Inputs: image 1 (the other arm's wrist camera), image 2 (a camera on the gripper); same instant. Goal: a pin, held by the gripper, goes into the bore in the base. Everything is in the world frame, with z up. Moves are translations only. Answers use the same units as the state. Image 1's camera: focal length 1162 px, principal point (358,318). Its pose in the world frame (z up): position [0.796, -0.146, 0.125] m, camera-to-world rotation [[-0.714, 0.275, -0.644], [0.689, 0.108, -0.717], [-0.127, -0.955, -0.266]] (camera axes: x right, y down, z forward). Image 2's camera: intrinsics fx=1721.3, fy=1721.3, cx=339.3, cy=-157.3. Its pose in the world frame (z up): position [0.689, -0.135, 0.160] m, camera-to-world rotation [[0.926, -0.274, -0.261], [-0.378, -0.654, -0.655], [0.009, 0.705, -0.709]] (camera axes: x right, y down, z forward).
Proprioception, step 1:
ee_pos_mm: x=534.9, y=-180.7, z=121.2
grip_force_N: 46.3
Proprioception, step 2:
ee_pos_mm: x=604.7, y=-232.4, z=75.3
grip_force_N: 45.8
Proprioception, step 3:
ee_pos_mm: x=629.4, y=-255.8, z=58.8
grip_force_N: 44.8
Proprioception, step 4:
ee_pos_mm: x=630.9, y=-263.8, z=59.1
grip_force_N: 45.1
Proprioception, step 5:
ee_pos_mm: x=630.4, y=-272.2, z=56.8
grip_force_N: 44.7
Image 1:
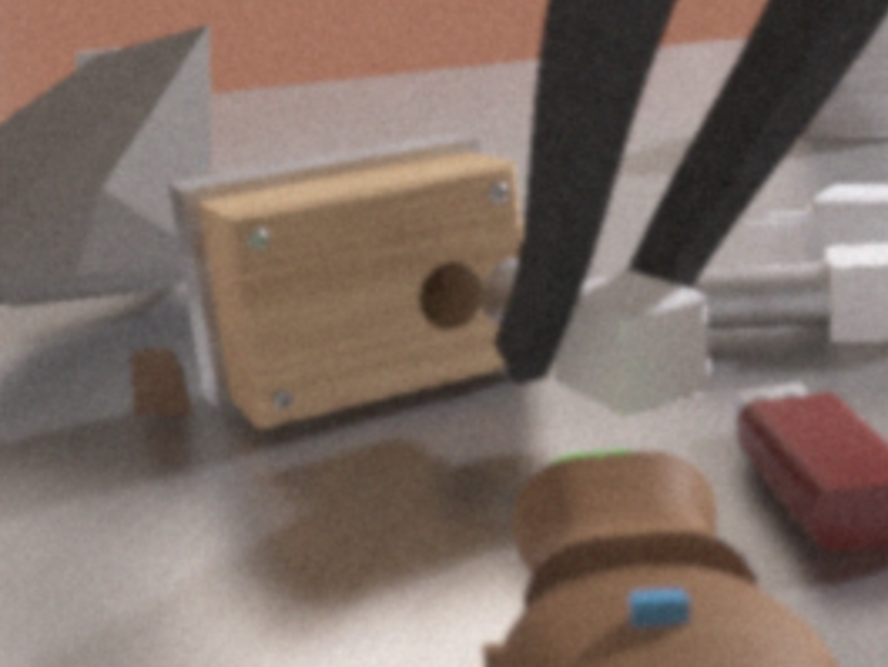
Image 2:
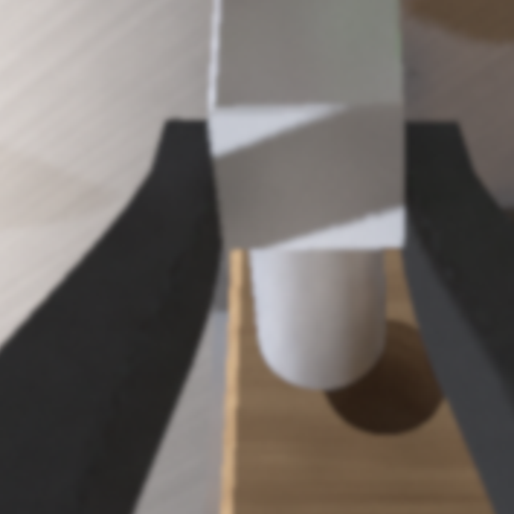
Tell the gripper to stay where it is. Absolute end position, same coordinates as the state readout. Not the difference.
x=630.4, y=-272.2, z=56.8

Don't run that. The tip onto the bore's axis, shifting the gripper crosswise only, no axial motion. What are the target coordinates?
x=637.1, y=-275.1, z=55.2
